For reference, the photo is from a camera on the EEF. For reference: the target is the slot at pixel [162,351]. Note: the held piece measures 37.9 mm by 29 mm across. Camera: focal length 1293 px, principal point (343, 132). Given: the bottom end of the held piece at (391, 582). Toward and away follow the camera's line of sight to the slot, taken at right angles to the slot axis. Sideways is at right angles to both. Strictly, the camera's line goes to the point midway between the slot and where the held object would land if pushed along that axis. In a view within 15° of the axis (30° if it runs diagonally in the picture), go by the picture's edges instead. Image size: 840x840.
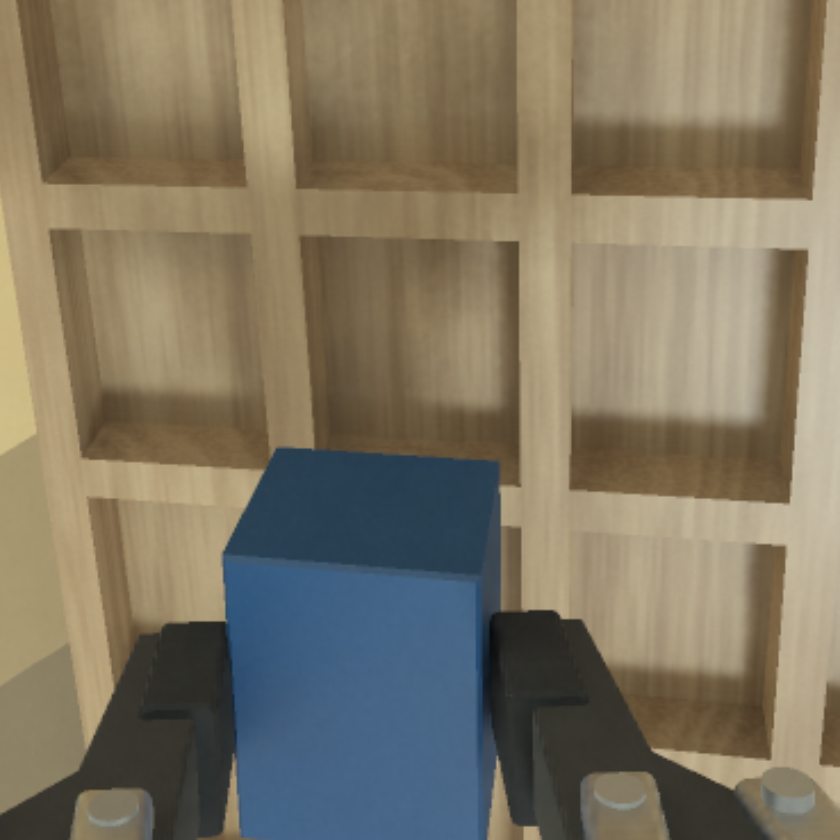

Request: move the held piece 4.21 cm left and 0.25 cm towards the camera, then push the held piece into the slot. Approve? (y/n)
No. Swing the held piece's back end 2.7 degrees right and 5.1 degrees away from the camera, pivoting on its leading end. Then make that move, and guide it straight in.
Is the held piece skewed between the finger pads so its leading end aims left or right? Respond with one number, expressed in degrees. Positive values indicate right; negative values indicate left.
11.8
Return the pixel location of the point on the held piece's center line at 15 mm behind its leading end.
(371, 653)
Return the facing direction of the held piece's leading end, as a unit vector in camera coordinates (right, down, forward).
[0.20, -0.24, 0.95]
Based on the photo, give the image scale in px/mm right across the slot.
6.6
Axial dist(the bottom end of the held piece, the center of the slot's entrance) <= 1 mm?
no
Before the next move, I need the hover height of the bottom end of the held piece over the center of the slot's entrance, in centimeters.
2.44
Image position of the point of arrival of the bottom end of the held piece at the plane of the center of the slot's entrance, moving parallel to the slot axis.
(415, 474)
